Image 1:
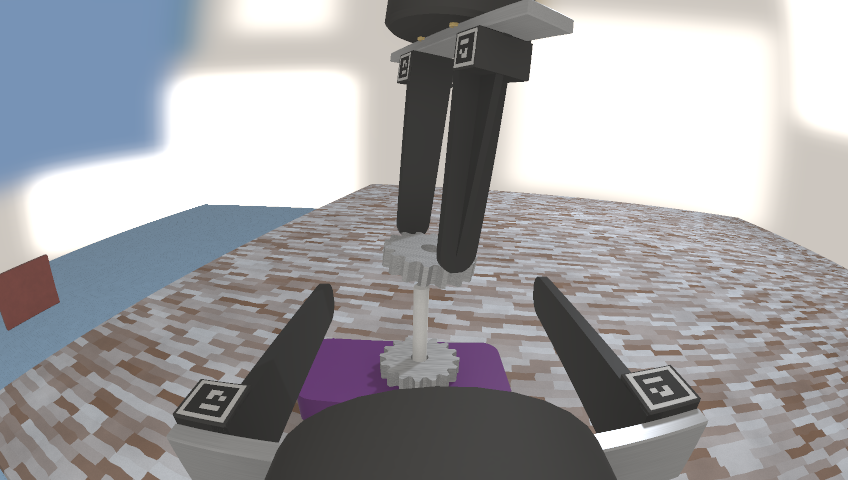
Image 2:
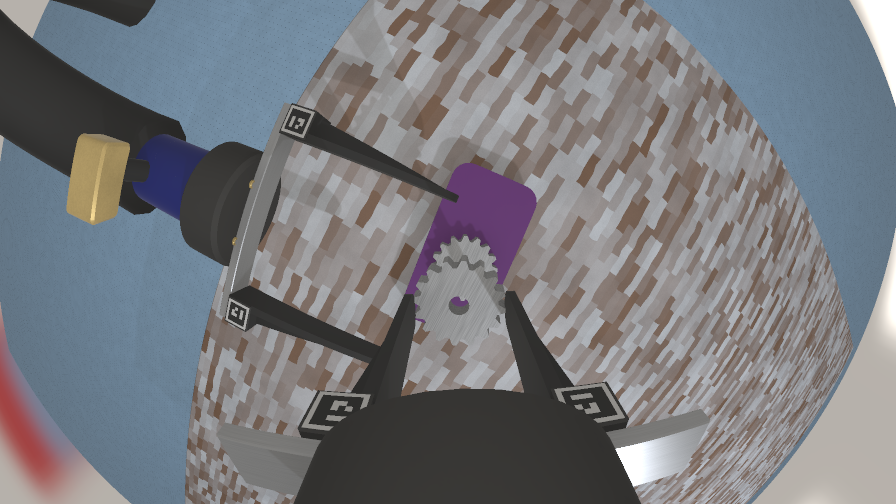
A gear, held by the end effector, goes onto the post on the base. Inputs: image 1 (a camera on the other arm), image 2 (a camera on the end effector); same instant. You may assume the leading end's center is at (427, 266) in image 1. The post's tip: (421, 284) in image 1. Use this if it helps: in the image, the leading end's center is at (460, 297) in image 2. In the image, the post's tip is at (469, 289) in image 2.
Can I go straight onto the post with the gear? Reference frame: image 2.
Not yet. Swing the gear's tail end 7 degrees to the right and 4 degrees toward the viewer, pivoting on its leading end. Move the gear 6.0 mm to the right. Then slide it straight on.
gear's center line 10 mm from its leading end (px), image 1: (430, 248)
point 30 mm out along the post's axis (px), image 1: (423, 231)
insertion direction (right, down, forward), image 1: [-0.03, 0.95, 0.30]
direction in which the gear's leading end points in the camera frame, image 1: [-0.15, 0.92, 0.35]
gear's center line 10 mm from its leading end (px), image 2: (458, 305)
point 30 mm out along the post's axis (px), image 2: (473, 307)
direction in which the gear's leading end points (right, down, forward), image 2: [0.08, -0.30, 0.95]
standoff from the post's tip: 12.6 mm
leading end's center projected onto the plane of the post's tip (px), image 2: (459, 290)
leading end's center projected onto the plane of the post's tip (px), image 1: (427, 288)
